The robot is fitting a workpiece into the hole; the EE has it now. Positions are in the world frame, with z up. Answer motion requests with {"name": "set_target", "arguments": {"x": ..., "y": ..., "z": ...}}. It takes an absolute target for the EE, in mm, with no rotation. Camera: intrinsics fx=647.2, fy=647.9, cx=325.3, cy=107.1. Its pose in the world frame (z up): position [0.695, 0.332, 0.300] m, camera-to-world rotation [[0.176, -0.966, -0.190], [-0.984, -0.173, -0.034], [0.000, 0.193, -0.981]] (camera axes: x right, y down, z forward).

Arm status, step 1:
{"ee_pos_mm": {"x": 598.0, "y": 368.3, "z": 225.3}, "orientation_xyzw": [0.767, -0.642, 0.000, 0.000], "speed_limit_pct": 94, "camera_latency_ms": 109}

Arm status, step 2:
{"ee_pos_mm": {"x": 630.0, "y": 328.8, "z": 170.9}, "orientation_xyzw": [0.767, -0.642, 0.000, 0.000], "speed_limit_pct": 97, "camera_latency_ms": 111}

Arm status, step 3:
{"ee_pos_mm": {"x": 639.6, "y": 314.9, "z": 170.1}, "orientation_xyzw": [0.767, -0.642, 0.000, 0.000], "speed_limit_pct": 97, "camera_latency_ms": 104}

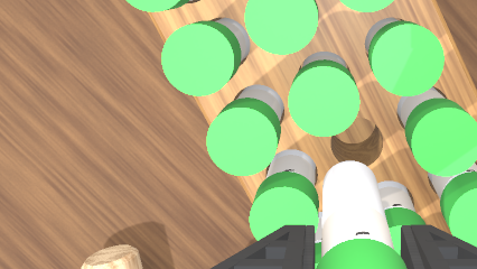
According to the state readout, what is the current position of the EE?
{"x": 639.6, "y": 314.9, "z": 170.1}
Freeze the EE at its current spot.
{"name": "set_target", "arguments": {"x": 639.6, "y": 314.9, "z": 170.1}}
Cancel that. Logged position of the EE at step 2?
{"x": 630.0, "y": 328.8, "z": 170.9}
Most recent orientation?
[0.767, -0.642, 0.000, 0.000]
